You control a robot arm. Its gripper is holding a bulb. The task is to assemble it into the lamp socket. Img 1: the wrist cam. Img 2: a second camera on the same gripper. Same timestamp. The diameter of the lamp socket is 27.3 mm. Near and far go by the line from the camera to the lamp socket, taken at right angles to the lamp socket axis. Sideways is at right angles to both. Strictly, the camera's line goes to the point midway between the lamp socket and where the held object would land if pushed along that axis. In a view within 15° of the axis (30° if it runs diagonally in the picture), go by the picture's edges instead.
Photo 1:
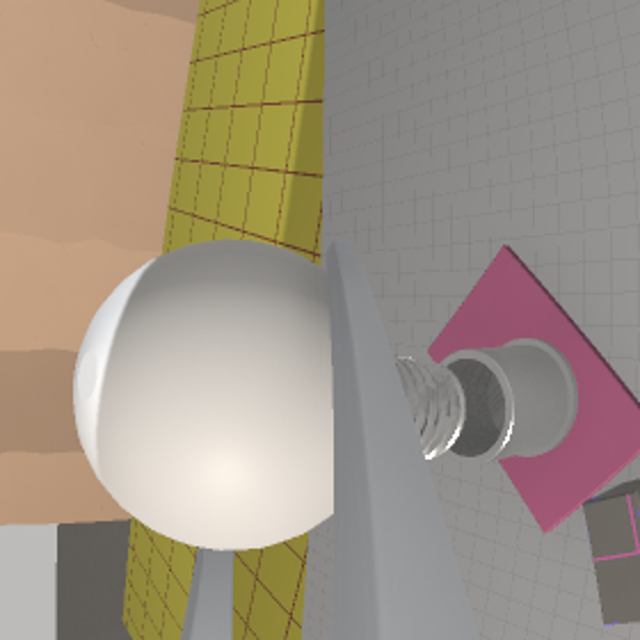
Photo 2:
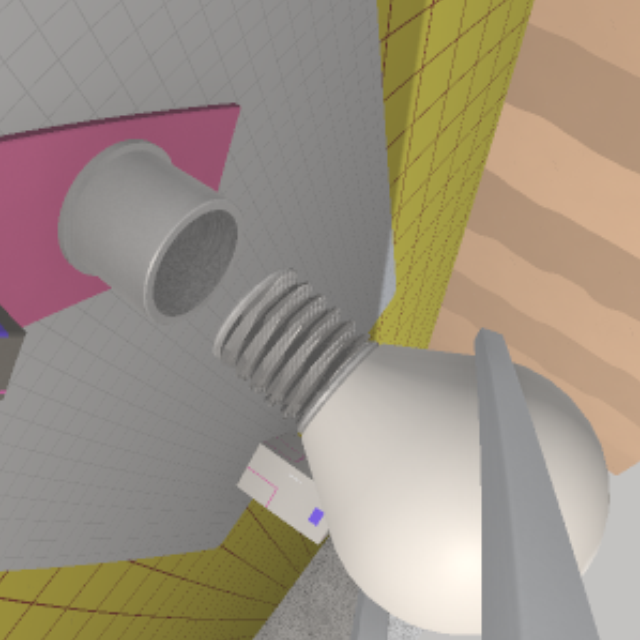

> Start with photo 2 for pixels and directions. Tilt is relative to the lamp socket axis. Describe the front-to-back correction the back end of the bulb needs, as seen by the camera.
Leaning toward the camera
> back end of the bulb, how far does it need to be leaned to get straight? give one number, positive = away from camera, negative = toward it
-7.4°
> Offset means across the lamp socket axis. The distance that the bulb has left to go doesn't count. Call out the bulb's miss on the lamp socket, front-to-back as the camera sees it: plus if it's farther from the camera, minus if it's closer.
+1 mm
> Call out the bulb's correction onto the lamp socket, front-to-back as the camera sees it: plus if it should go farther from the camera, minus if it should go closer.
-1 mm
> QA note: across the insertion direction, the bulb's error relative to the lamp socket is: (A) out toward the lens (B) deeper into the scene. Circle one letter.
B
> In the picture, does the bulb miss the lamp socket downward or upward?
It misses downward in the picture.
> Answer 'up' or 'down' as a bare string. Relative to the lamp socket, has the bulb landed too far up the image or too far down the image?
down
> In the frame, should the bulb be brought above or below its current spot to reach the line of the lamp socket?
Above
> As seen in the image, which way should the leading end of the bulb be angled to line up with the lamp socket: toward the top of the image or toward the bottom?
bottom
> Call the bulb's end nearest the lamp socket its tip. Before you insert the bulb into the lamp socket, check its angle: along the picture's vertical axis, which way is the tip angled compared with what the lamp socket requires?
Up
